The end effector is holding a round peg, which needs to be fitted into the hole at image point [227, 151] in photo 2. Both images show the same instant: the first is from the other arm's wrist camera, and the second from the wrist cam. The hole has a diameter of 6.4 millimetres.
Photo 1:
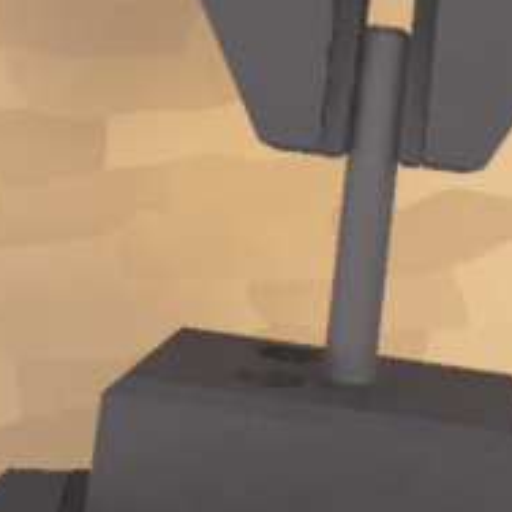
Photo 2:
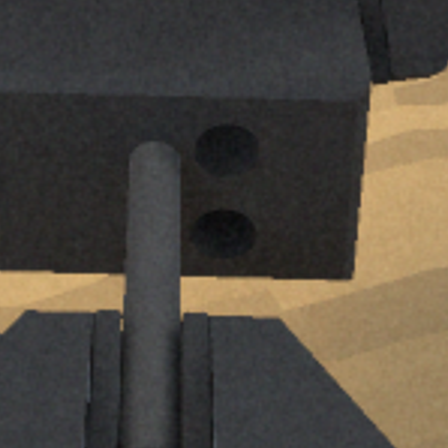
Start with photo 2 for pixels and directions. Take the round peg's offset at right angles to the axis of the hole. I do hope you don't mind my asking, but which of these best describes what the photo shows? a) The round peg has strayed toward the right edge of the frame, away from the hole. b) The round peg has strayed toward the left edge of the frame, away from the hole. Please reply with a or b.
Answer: b

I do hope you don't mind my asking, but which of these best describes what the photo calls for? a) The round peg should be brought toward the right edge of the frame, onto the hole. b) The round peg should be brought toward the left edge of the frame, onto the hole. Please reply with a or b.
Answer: a
